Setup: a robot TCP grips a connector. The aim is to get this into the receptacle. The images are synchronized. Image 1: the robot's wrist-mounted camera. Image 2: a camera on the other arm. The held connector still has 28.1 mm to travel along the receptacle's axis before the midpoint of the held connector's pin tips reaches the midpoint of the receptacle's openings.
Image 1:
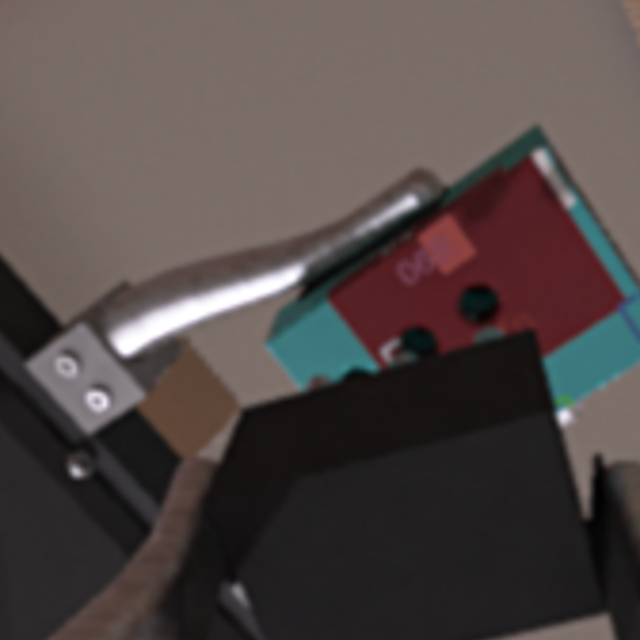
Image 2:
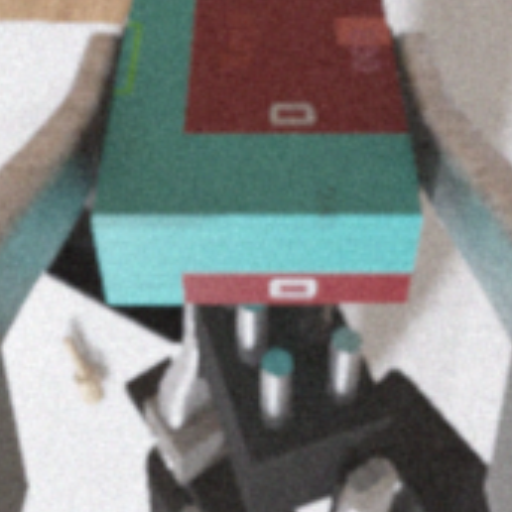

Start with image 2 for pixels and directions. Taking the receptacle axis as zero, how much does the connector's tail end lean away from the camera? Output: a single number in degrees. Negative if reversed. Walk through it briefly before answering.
Leading end at [286, 289]
30 mm back along its center line: [282, 381]
If it were straight, that would be at [282, 381]
The difference has a component of 0.0 px nearer to the camera
At about 4.97 px/mm, that's 0.0 / 4.97 = 0.0 mm
Its tail end leans asin(0.0 / 30) = 0° that way
Final answer: 0

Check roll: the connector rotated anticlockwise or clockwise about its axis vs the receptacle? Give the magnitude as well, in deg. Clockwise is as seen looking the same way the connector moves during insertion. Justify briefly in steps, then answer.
Across its leading end, its midline runs from [242, 302] to [328, 277]
Matched to the receptacle, that would run from [240, 289] to [331, 289]
So it's rolled about 19° clockwise
Final answer: clockwise, 19°

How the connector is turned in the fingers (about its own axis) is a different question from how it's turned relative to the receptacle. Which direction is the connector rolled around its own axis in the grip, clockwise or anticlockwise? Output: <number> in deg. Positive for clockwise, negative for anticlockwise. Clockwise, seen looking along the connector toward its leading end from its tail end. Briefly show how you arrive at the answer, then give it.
Across its leading end, its midline runs from [242, 302] to [328, 277]
Square in the fingers, that would run from [249, 313] to [321, 267]
So it's rolled about 17° anticlockwise
Final answer: -17

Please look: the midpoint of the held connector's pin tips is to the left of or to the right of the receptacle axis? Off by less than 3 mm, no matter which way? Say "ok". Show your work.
Leading end at [286, 289], receptacle at [244, 184]
Gap along the axis ≈ 28.1 mm
Pushed straight in, it lands at [290, 178]
Its miss has a component of 45.8 px to the right
Scale that way ≈ 6.86 px/mm
Offset = 45.8 / 6.86 = 6.7 mm
Final answer: right
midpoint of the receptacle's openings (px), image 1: [439, 375]
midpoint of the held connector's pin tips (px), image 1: [418, 407]
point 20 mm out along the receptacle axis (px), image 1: [439, 424]
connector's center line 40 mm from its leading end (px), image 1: [409, 553]
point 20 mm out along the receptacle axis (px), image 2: [245, 266]
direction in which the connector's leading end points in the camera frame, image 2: [0.00, -0.76, -0.65]
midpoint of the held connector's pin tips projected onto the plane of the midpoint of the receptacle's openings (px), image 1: [421, 339]

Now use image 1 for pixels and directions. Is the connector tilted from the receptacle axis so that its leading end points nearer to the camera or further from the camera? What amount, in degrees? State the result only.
0°
